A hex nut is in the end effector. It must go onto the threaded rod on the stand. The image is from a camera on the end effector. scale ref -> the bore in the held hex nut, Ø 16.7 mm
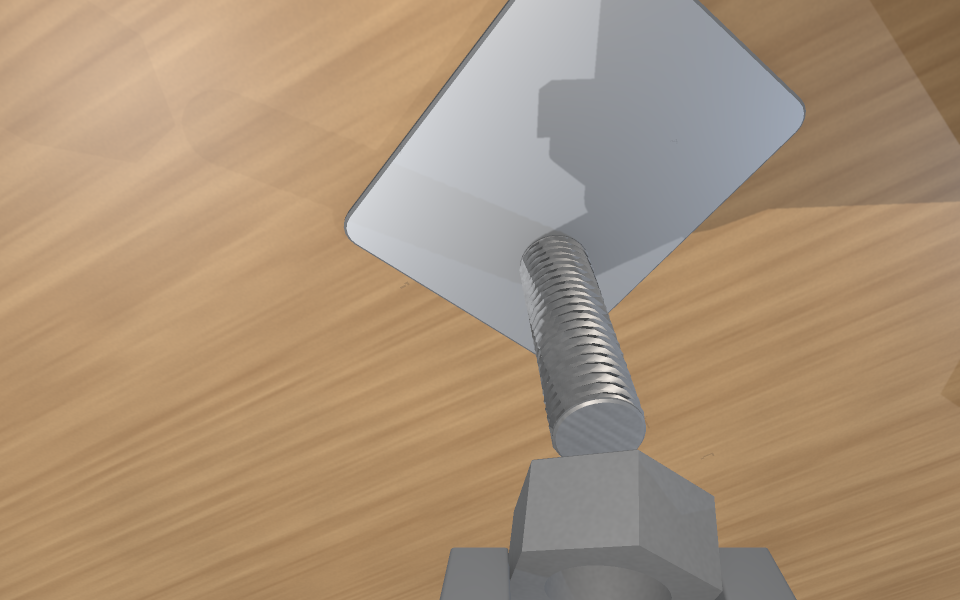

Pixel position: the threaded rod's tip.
(599, 436)
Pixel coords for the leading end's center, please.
(609, 502)
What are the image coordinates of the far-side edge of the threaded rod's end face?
(607, 465)
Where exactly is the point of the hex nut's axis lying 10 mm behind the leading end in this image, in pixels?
(607, 568)
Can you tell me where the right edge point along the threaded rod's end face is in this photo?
(643, 425)
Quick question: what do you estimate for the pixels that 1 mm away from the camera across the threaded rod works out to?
4.4
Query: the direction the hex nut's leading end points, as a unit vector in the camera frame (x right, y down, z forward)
[0.14, -0.71, 0.69]
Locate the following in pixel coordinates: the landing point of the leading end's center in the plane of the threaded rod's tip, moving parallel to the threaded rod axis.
(590, 430)
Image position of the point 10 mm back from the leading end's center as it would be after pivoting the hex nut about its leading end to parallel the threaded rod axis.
(623, 560)
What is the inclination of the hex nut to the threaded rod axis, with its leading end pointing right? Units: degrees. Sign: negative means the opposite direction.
14
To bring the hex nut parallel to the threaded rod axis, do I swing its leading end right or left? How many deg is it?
left, 14 degrees
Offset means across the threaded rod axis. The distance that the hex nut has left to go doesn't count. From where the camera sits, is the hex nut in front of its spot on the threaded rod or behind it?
in front
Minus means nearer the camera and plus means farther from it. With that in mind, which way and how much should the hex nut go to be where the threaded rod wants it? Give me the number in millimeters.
+2 mm
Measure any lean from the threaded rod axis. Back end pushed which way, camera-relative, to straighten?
Toward the camera.
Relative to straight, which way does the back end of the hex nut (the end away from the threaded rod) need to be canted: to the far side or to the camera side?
Camera side
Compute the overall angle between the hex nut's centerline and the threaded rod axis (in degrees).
16 degrees
